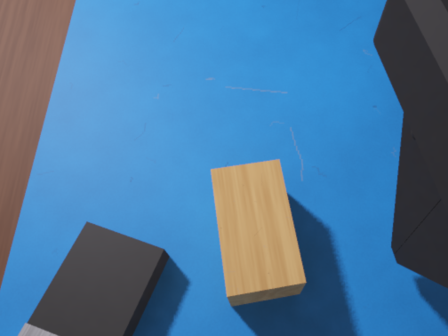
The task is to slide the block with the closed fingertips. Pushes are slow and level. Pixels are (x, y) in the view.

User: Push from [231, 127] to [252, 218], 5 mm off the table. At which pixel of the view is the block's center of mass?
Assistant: [255, 232]

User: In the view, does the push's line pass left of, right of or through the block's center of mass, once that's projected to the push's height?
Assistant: Through it

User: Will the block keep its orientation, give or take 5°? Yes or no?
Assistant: Yes
